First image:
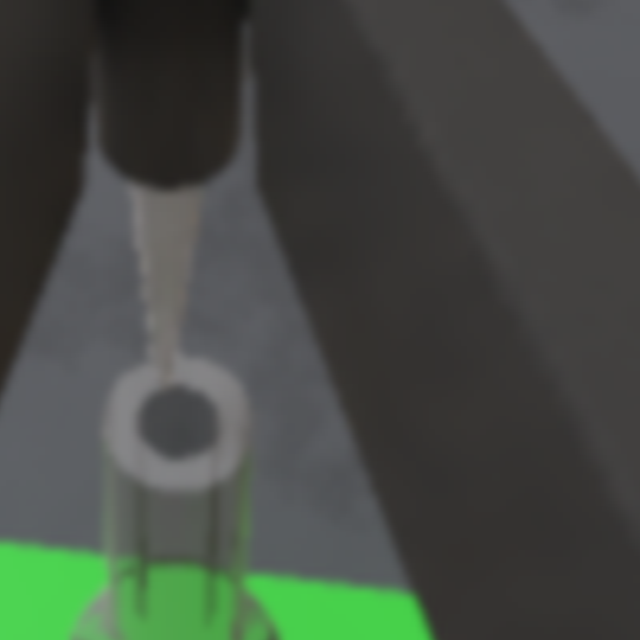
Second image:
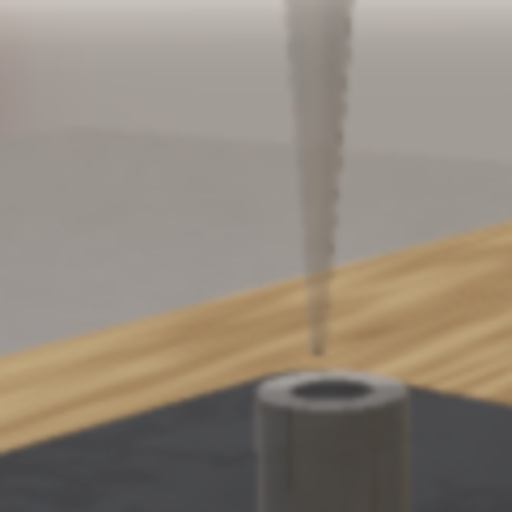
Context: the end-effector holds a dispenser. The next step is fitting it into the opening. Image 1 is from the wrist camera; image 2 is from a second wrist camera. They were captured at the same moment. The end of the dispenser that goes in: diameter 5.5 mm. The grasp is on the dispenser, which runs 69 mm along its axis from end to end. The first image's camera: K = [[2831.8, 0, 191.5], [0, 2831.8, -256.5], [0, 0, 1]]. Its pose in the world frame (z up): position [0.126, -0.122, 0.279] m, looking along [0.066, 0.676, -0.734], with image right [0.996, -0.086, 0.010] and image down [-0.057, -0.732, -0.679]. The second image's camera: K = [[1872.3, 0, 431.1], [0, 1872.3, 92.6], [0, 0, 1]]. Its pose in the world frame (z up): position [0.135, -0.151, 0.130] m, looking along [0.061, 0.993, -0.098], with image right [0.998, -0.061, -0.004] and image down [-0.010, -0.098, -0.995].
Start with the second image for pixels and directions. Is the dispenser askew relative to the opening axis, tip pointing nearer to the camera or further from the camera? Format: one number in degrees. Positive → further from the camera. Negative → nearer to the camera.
-2

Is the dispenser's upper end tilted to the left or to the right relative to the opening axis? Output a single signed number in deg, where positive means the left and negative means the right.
-1

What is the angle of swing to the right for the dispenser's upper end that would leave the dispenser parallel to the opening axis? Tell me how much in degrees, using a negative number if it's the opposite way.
-1

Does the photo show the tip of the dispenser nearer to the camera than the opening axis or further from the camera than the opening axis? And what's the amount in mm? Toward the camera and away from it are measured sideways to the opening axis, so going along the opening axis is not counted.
2.0 mm further

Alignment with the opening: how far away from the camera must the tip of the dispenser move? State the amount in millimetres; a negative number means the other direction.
-2.0
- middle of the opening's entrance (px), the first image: (178, 422)
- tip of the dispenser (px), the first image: (163, 382)
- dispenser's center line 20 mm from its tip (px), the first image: (166, 220)
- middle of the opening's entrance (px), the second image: (332, 389)
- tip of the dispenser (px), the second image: (318, 353)
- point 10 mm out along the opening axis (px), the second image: (330, 251)
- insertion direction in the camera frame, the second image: [0.00, 1.00, 0.10]
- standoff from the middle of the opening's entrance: 2.2 mm
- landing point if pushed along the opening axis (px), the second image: (318, 382)
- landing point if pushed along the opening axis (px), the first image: (162, 398)
